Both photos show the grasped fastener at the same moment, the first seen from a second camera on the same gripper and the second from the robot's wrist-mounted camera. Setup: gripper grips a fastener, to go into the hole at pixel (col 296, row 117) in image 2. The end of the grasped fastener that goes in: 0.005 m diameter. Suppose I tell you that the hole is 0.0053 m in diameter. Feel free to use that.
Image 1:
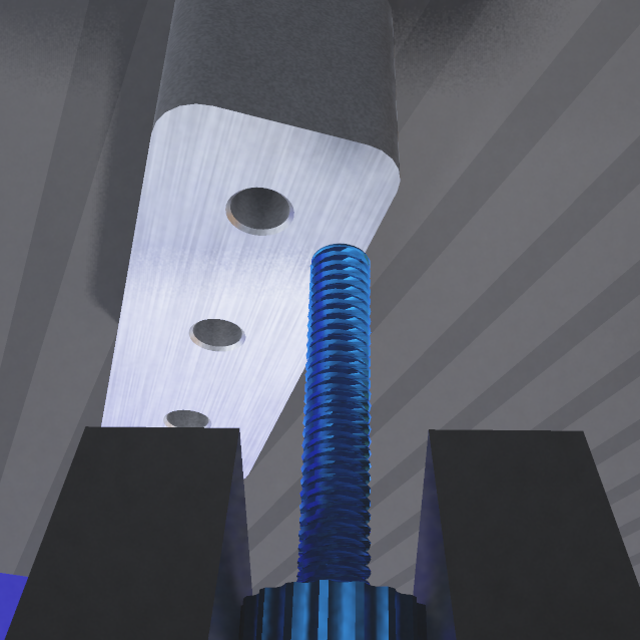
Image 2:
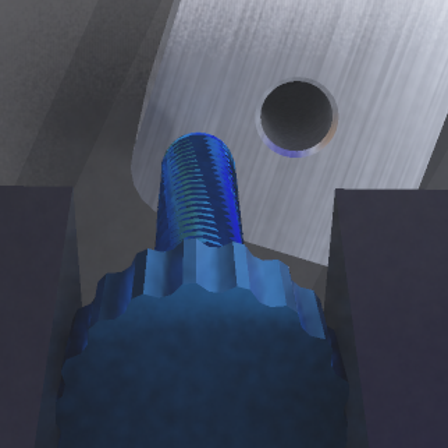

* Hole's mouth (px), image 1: (259, 212)
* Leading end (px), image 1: (340, 261)
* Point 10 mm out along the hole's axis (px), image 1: (253, 302)
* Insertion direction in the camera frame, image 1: [0.01, -0.84, 0.54]
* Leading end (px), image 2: (198, 165)
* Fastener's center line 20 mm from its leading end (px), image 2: (200, 284)
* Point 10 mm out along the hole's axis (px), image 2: (308, 157)
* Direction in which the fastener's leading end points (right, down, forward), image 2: [-0.01, -0.26, 0.96]
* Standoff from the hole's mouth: 6.9 mm
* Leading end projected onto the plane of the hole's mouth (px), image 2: (198, 137)
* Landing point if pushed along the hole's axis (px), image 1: (340, 200)

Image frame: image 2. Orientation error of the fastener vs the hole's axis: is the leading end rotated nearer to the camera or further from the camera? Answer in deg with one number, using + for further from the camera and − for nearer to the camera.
0

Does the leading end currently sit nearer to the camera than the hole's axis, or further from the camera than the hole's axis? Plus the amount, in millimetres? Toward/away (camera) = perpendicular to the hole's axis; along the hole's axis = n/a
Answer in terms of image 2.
0.6 mm further

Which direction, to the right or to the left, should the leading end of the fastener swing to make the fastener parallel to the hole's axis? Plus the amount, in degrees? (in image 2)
1 degree right
